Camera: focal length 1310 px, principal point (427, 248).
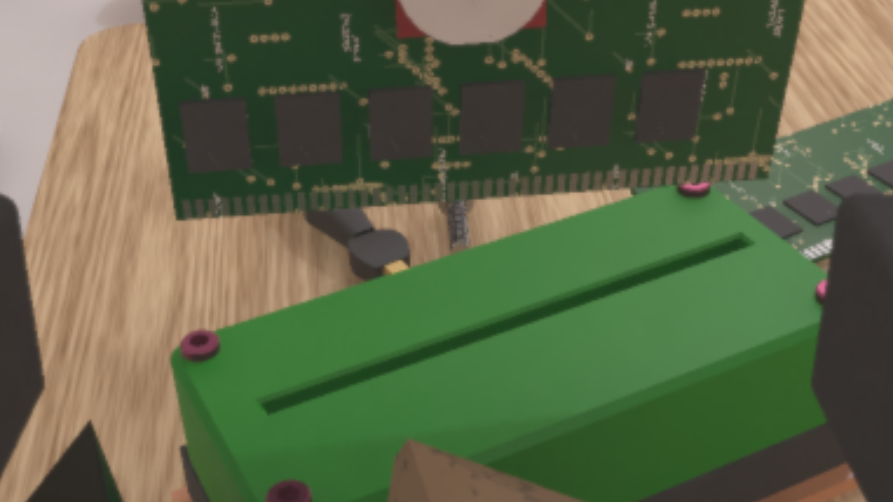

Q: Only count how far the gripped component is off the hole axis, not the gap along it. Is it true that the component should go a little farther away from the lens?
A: Yes

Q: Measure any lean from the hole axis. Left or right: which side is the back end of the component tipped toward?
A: Right

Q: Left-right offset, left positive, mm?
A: 7.4 mm

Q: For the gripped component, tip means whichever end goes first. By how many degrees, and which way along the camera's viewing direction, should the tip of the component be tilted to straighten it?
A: 5° toward the camera

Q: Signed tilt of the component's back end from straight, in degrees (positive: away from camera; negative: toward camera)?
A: -5°

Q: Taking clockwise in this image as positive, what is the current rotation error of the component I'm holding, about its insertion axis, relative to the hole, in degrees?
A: +20°

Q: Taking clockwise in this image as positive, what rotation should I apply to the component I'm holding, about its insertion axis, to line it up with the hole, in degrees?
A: -20°

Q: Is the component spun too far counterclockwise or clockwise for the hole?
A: Clockwise
